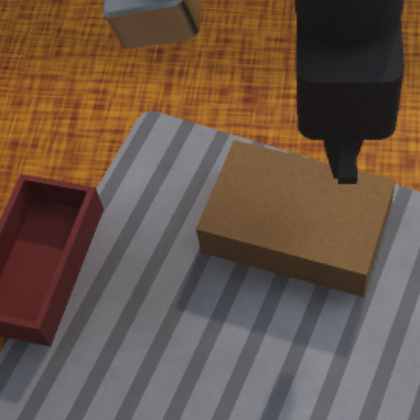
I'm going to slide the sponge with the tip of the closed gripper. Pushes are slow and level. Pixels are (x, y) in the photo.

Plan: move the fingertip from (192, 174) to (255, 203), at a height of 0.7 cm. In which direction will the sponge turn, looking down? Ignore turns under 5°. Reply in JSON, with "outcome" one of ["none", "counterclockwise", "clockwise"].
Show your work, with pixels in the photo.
In the photo, it goes mostly right.
The center of mass is at (297, 216). Projected to the push's height, it's at (297, 223).
The push's line passes through the center of mass.
Pushing right, through the center of mass, slides it with almost no turn.
Answer: {"outcome": "none"}
